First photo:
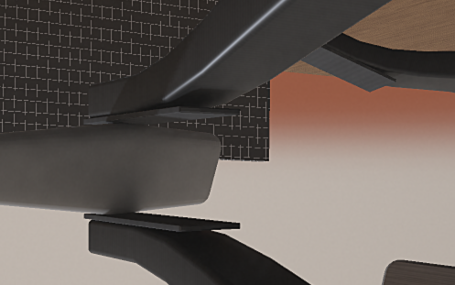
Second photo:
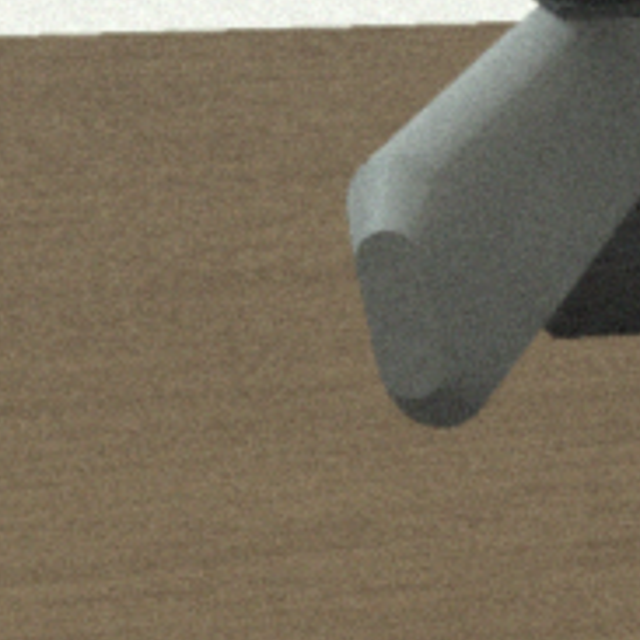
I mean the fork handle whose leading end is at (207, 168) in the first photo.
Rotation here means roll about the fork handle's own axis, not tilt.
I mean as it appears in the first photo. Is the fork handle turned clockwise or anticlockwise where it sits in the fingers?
Clockwise
